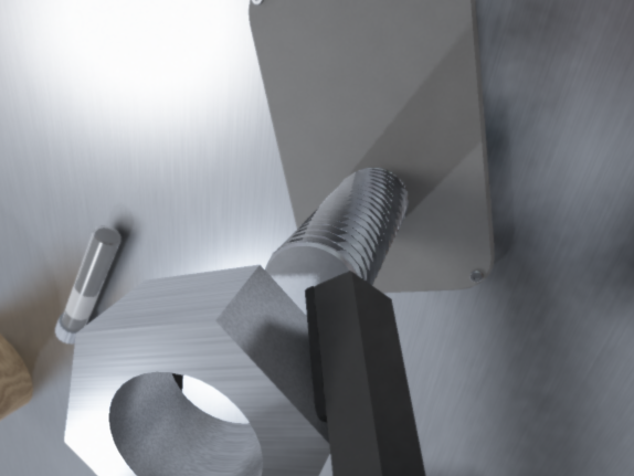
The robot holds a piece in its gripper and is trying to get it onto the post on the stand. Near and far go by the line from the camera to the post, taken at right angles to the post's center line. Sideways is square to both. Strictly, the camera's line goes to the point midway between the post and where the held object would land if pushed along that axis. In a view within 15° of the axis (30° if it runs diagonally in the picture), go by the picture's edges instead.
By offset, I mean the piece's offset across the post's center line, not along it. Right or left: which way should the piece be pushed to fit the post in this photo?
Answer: It should be pushed to the right.
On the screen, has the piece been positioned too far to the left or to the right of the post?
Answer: It has been positioned too far to the left.
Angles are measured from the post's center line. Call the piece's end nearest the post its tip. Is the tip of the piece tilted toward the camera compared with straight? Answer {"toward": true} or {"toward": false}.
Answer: {"toward": false}
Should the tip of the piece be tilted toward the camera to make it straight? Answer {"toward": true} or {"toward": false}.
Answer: {"toward": true}
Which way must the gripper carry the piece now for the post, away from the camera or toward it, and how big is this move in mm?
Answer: Toward the camera, 5.4 mm.
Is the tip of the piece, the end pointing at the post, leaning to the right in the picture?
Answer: No
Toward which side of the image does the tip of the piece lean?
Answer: Left
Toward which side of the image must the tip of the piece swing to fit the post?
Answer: Right
